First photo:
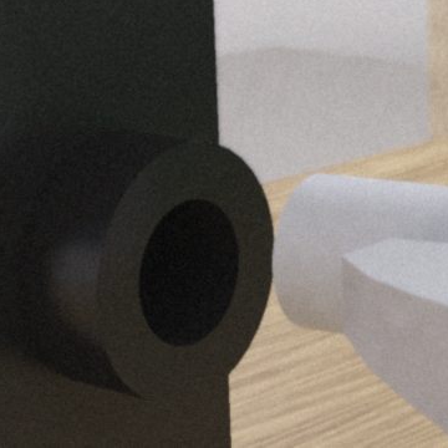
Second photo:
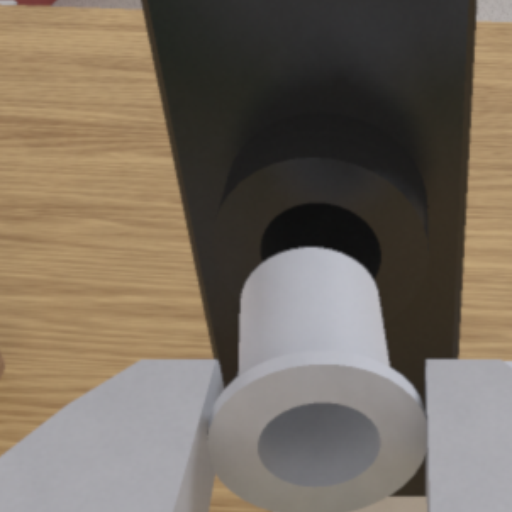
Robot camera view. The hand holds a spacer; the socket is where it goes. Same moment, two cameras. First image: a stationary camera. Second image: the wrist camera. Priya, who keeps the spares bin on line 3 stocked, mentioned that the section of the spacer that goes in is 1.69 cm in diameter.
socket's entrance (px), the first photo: [190, 272]
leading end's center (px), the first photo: [314, 250]
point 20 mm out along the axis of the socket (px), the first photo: [327, 300]
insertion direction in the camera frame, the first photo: [-0.77, -0.09, 0.63]
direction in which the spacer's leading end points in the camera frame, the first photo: [-0.84, -0.07, 0.54]
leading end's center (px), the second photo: [310, 305]
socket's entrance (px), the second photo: [321, 255]
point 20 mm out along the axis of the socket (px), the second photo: [309, 347]
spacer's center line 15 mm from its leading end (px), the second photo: [315, 388]
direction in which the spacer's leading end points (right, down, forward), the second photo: [-0.12, -0.68, 0.72]
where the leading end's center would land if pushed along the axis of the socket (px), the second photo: [321, 223]
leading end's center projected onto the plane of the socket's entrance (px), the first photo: [190, 228]
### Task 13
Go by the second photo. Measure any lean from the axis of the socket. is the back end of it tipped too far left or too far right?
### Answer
right
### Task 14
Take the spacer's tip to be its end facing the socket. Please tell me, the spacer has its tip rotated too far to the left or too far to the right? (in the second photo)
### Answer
Too far to the left.
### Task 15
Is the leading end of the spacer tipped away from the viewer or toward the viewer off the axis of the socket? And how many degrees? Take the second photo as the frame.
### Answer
1° away
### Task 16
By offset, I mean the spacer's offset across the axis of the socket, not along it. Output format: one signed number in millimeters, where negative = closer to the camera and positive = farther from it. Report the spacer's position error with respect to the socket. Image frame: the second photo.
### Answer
-5.2
